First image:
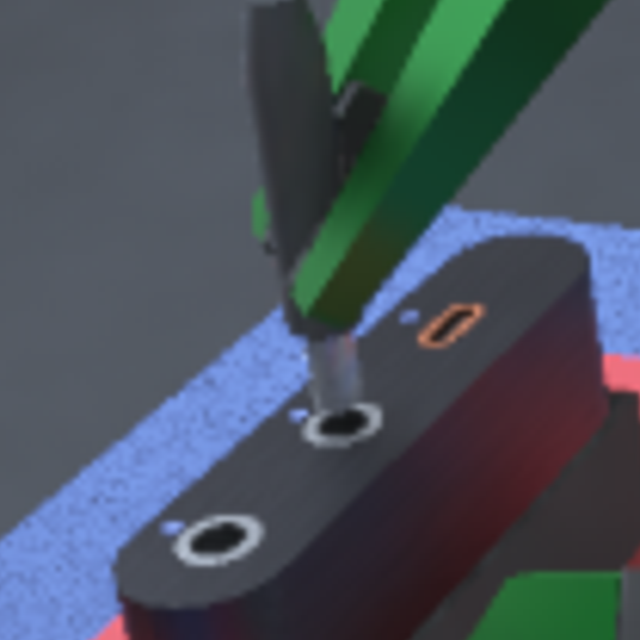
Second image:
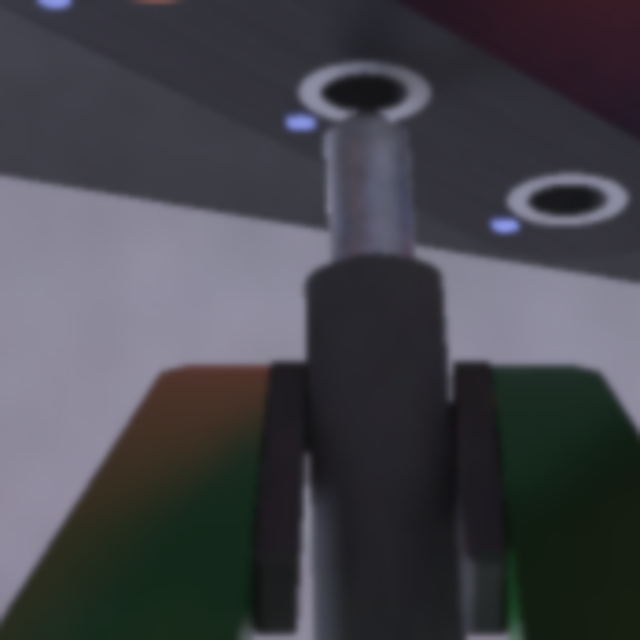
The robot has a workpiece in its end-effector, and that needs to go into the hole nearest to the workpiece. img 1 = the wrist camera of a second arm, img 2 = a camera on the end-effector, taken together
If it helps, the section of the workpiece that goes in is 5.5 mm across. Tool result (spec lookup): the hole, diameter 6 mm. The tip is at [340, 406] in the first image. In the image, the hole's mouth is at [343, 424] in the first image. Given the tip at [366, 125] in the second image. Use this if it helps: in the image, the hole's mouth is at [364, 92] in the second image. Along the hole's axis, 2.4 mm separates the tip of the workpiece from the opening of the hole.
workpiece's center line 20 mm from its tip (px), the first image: [314, 245]
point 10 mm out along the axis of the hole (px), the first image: [329, 344]
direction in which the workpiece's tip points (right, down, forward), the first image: [0.08, 0.93, 0.35]
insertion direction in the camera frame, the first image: [0.10, 0.94, 0.32]
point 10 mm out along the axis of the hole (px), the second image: [364, 232]
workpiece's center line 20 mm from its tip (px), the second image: [380, 422]
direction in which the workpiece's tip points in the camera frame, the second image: [-0.05, -0.81, 0.59]
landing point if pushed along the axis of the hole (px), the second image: [366, 93]
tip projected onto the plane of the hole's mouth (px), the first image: [343, 424]
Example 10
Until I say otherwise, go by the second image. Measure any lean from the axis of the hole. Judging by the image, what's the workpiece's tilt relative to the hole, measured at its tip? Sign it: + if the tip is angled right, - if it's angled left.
-3°
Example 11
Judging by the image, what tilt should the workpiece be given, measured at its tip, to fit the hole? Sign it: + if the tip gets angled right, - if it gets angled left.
3°
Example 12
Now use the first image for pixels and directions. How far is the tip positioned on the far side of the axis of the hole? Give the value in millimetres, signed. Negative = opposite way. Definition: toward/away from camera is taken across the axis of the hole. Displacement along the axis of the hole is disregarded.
-0.1
